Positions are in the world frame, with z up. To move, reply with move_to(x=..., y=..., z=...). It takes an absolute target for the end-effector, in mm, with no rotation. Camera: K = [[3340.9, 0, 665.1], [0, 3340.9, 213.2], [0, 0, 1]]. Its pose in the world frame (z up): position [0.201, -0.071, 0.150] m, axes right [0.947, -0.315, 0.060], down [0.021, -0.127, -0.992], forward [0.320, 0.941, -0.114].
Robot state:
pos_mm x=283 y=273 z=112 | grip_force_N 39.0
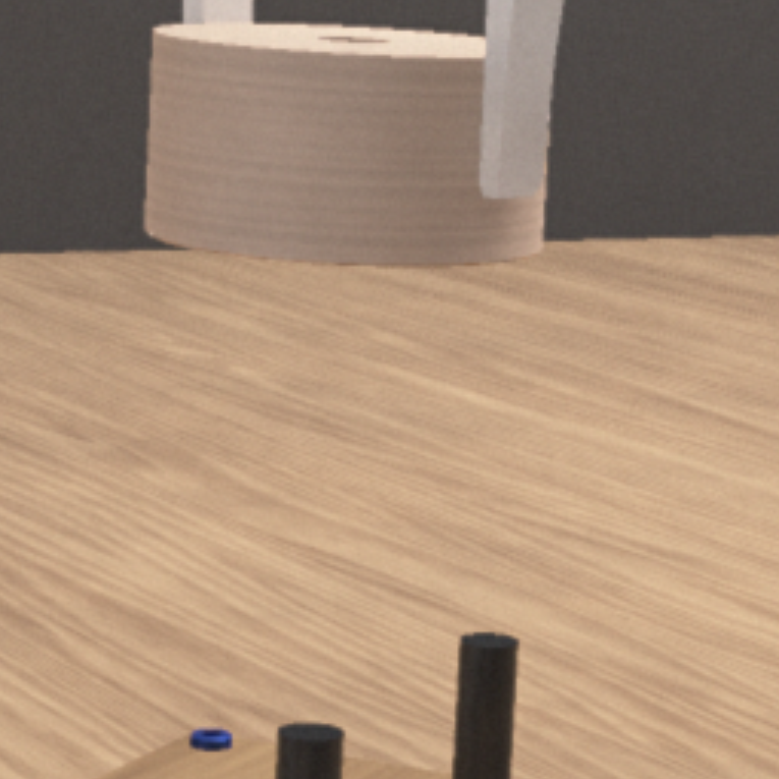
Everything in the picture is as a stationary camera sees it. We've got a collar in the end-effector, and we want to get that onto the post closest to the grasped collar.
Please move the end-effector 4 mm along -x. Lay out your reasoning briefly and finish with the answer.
Now at x=283 y=273 z=112
Move by x=-4 y=0 z=0
x: 283 - 4 = 279
y: 273 + 0 = 273
z: 112 + 0 = 112
=> move_to(x=279, y=273, z=112)

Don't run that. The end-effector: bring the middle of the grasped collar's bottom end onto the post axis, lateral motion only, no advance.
move_to(x=281, y=270, z=112)
